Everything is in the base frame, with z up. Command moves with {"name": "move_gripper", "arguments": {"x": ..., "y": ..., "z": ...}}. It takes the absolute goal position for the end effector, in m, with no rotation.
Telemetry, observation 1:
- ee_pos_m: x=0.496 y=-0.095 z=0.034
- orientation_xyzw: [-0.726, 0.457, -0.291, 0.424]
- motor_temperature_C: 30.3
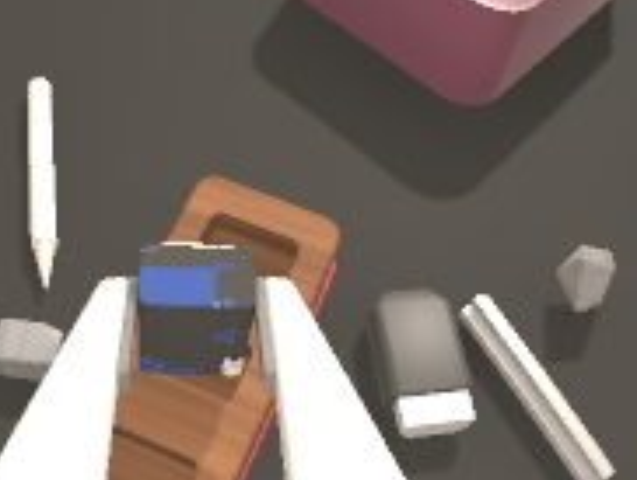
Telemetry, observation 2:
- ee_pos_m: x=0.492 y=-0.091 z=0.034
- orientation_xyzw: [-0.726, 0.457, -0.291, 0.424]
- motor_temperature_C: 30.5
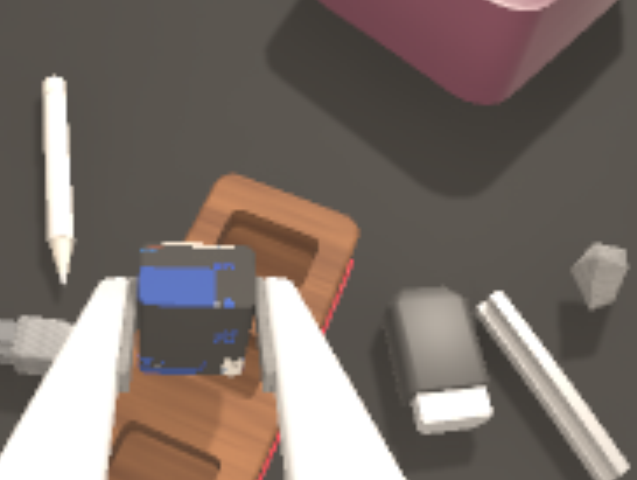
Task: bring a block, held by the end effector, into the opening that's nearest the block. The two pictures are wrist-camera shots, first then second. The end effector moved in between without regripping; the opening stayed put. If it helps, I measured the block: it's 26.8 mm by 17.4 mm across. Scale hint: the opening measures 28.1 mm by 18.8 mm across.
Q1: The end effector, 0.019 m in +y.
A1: {"name": "move_gripper", "arguments": {"x": 0.492, "y": -0.072, "z": 0.034}}
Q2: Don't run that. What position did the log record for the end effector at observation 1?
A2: x=0.496 y=-0.095 z=0.034
